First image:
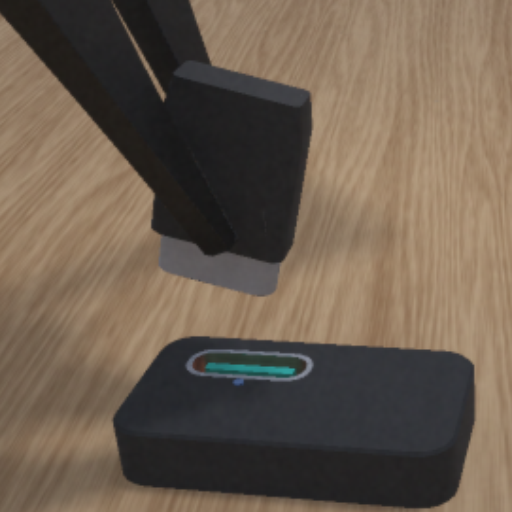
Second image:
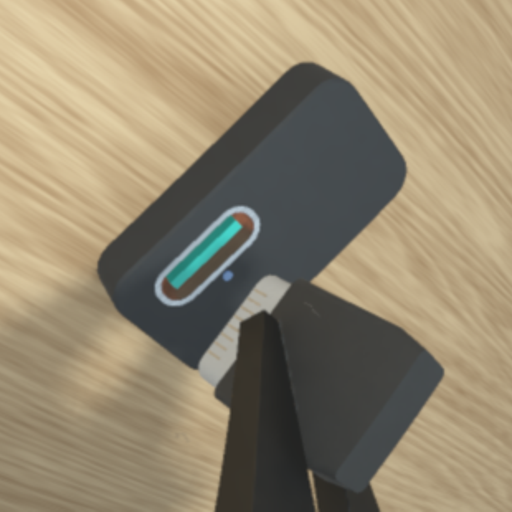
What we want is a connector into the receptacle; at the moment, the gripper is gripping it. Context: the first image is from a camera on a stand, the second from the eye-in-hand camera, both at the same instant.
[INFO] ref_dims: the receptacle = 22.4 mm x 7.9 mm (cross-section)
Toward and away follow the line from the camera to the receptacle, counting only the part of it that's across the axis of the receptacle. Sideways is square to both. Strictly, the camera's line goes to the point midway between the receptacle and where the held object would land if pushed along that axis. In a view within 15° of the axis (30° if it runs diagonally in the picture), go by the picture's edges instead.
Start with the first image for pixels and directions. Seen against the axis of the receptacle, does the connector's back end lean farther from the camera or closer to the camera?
Closer
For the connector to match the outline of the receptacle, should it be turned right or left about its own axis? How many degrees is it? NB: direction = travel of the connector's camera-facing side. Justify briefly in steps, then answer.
Across its tip, its midline runs from (160, 261) to (275, 291)
Matched to the receptacle, that would run from (160, 260) to (274, 291)
So it's rolled about 1° right
=> Left, 1 deg
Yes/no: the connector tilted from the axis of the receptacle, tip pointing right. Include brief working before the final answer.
Tip at (217, 276)
30 mm back along its center line: (237, 122)
If it were straight, that would be at (196, 117)
The difference has a component of 40.4 px right
At about 5.97 px/mm, that's 40.4 / 5.97 = 6.8 mm
Its back end leans asin(6.8 / 30) = 13° that way, so its tip points left
=> No
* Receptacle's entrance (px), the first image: (249, 364)
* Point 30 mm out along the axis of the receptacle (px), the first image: (231, 220)
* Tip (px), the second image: (241, 328)
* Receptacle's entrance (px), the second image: (208, 257)
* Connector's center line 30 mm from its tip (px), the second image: (359, 402)
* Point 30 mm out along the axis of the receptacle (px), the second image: (280, 346)
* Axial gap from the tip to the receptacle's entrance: 19.4 mm
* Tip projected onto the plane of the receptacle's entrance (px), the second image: (198, 273)
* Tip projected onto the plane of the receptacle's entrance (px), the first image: (230, 367)
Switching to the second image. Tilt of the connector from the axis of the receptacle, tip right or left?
Left
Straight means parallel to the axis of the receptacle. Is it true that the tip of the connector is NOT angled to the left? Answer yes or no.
no
